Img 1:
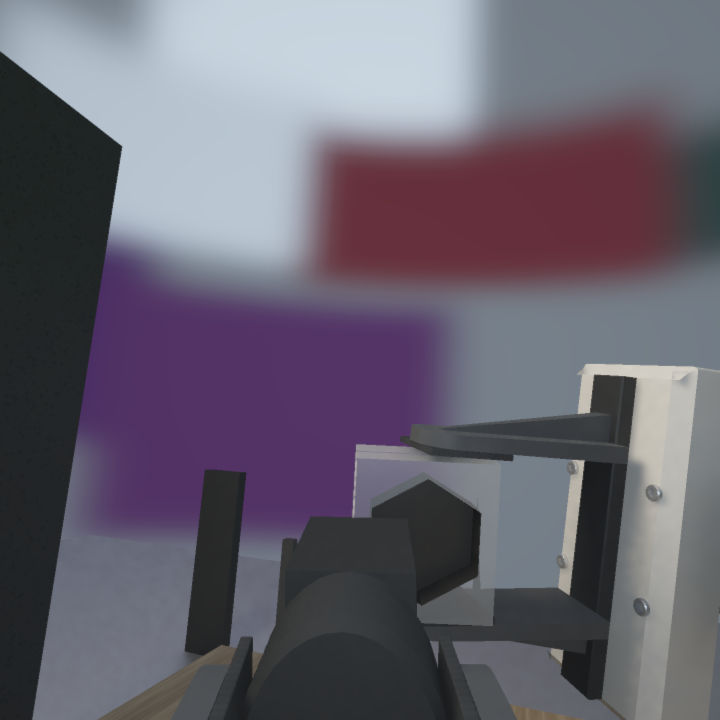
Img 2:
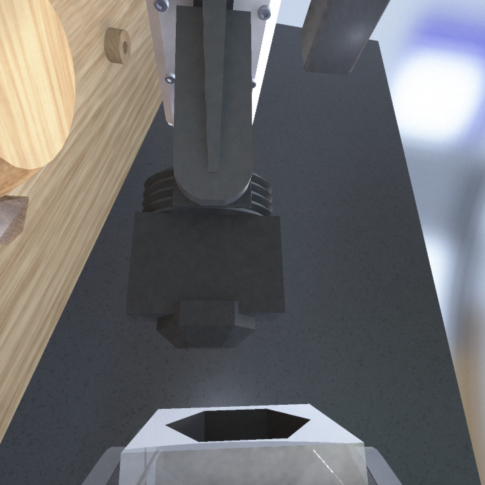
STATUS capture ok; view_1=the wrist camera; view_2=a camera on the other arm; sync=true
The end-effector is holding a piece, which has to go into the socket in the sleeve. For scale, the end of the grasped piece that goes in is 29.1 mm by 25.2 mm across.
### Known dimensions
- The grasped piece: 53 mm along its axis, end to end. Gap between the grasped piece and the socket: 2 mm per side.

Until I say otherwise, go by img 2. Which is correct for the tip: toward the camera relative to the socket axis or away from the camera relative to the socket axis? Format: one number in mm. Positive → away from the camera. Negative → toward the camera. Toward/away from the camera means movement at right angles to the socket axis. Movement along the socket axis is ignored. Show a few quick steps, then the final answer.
Img 2: tip at (206, 348), socket at (239, 422)
Img 1: tip at (359, 598), socket at (425, 542)
Let g be the gap along the axis, d the offset away from img 2's camera, and s the offset to the right in img 2
s ≈ -8.4 mm
In img 2 it looks 19.2 mm out along the axis: 0.98 g + 0.21 d + 0.01 s = 19.2
In img 1 it looks -19.2 mm across the axis (right is positive): -0.9 d + 0.44 s = -19.2
Solving: g = 16.0 mm, d = 17.2 mm
Answer: 17.2
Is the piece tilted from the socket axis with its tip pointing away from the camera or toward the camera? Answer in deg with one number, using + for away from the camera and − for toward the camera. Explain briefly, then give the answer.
If it were straight, the piece would be seen about 89° from end-on
It's seen about 92° from end-on
Its back end leans 92 - 89 = 3° away from the camera, so its tip points toward the camera
Answer: -3
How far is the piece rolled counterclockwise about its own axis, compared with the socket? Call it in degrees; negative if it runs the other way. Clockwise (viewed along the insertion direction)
2
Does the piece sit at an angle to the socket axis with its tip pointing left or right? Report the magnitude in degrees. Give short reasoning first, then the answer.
Tip at (206, 348)
30 mm back along its center line: (208, 250)
If it were straight, that would be at (207, 248)
The difference has a component of 0.7 px right
At about 3.17 px/mm, that's 0.7 / 3.17 = 0.2 mm
Its back end leans asin(0.2 / 30) = 0° that way
Answer: 0°
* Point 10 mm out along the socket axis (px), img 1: (431, 556)
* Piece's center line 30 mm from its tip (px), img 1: (351, 677)
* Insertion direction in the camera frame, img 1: [-0.02, 0.00, 1.00]
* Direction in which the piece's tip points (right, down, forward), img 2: [0.02, 0.94, -0.33]
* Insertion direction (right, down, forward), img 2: [0.02, 0.96, -0.27]
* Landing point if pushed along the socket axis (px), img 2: (205, 408)
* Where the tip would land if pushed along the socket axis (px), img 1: (358, 570)
